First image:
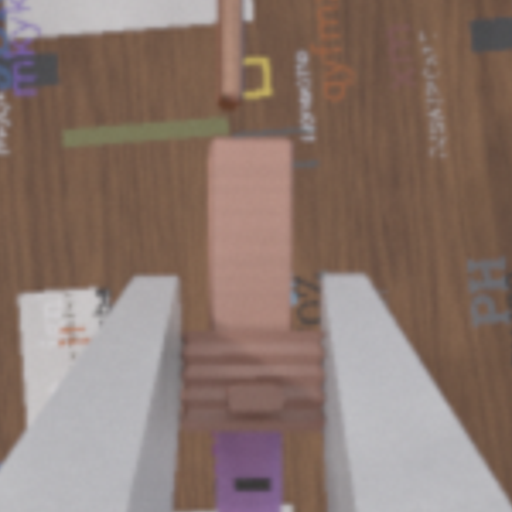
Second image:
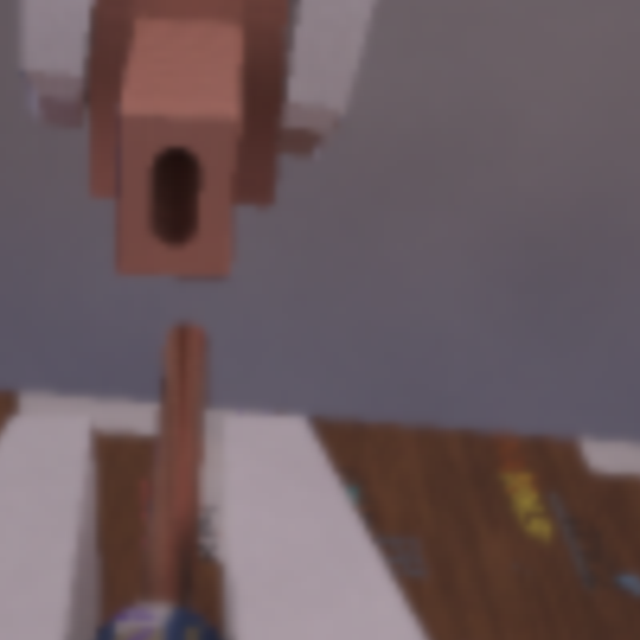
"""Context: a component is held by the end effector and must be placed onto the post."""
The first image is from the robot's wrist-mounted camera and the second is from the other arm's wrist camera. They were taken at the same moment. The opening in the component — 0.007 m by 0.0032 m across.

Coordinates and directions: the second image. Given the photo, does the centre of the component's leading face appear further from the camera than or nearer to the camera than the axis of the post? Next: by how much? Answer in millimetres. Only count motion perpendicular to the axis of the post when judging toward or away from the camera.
Nearer, 9 mm
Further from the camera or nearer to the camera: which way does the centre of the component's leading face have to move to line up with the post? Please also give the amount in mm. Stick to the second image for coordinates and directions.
Further, 9 mm
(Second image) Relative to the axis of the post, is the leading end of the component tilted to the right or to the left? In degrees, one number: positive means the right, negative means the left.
0
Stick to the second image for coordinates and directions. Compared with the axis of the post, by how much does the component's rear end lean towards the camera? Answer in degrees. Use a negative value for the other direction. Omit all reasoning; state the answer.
0
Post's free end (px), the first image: (230, 106)
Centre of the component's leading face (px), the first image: (247, 149)
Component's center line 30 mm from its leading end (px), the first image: (248, 445)
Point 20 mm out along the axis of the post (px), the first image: (231, 286)
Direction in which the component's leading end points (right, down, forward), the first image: [0.00, -1.00, 0.09]
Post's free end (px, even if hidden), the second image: (186, 363)
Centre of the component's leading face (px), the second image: (175, 197)
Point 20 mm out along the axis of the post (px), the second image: (196, 237)
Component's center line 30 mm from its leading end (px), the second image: (191, 46)
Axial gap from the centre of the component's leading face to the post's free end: 7 mm
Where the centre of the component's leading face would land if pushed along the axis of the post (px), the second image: (170, 238)
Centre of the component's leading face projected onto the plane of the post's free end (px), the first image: (247, 86)
